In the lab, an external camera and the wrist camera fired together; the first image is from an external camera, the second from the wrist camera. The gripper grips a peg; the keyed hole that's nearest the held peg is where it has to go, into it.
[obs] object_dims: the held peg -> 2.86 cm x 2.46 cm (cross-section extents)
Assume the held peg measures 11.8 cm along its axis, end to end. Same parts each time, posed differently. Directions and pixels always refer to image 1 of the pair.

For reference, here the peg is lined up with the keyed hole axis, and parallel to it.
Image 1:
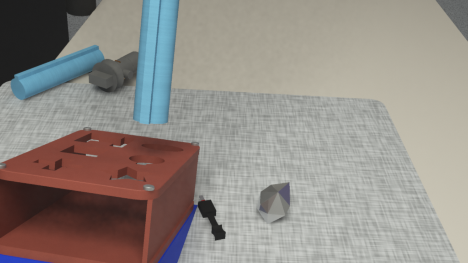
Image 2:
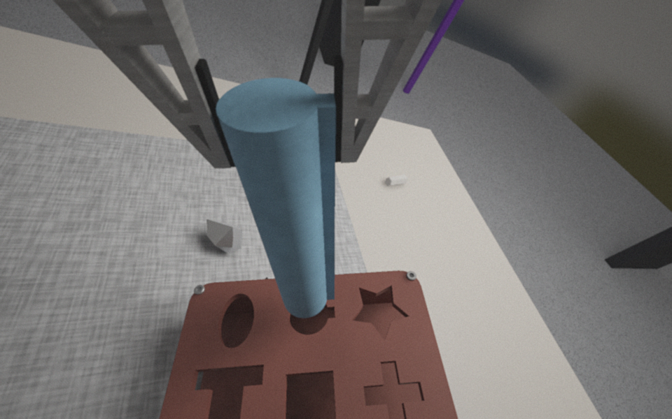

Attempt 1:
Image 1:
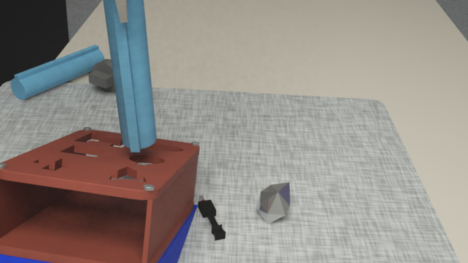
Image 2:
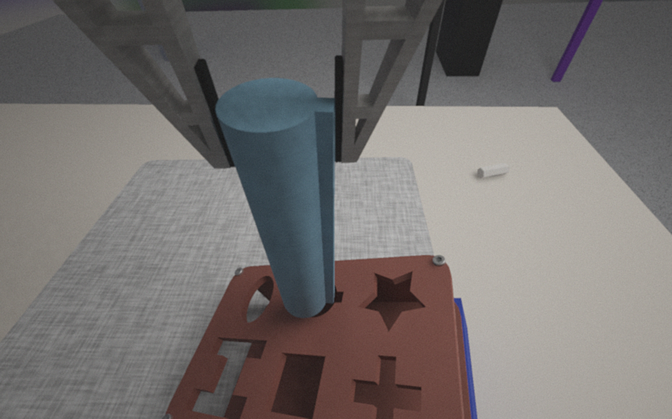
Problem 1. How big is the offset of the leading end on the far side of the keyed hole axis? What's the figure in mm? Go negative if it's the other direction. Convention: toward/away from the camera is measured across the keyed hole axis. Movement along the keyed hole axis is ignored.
1.3
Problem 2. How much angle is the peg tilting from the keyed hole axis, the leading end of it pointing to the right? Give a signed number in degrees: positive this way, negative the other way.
9
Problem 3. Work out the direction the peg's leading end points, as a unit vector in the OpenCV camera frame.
[0.01, 0.84, 0.54]
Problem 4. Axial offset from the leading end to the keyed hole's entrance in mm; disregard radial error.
14.1 mm

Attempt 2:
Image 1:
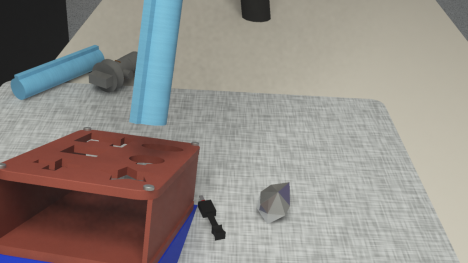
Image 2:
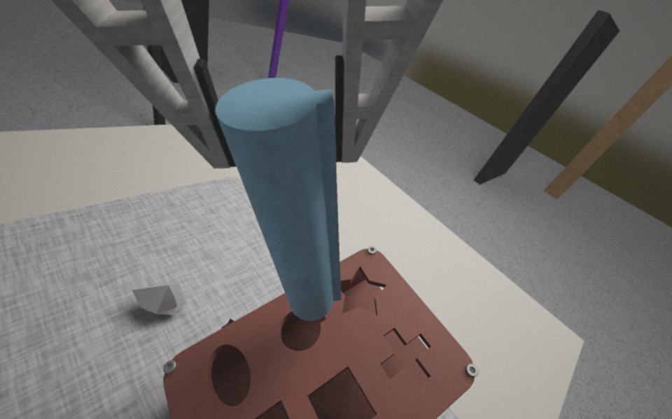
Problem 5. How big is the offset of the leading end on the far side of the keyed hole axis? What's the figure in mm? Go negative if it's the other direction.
-11.1
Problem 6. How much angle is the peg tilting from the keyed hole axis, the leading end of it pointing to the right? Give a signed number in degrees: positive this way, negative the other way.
-2
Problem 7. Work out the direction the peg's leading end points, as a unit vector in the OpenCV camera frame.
[-0.15, 0.98, 0.16]
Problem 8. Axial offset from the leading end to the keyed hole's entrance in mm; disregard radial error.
29.4 mm
